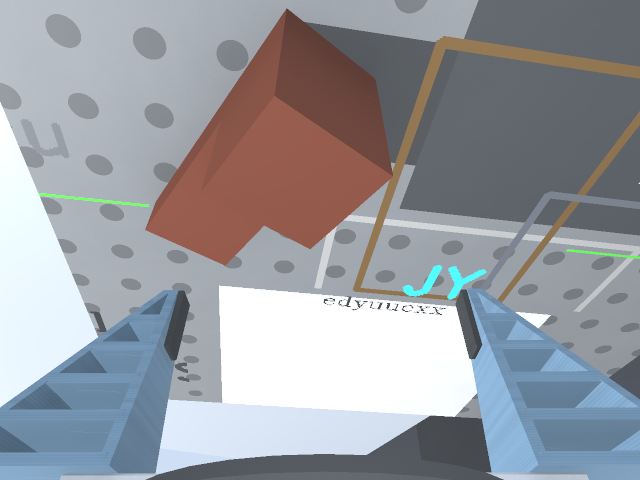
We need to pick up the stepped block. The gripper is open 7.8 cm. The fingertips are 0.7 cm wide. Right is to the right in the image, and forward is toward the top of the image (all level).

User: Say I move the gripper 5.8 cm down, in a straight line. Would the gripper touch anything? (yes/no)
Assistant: yes

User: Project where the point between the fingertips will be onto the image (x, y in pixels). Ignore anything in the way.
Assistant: (321, 172)

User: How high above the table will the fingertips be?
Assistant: 1.1 cm

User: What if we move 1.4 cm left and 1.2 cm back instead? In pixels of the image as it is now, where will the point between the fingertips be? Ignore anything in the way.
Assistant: (276, 319)

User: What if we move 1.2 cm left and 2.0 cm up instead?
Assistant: (277, 360)

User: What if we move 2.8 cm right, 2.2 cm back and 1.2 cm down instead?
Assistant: (402, 304)

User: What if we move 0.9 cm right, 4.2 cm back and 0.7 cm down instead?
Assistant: (346, 349)
